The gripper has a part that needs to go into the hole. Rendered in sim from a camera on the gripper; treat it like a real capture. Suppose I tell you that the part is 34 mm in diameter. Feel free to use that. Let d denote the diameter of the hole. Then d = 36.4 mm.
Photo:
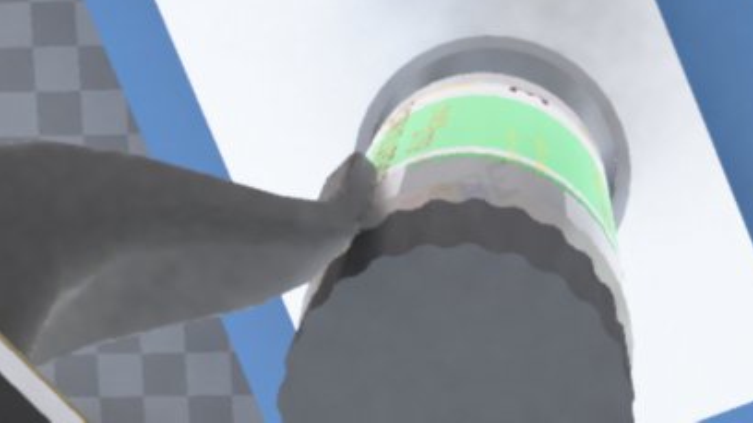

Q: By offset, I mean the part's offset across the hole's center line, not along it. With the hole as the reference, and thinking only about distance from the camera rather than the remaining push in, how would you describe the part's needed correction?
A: Closer to the camera
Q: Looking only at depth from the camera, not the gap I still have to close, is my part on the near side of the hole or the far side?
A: It's on the far side.
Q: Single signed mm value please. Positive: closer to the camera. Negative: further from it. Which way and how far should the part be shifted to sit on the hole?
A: 1
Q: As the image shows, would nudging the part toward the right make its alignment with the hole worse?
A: No
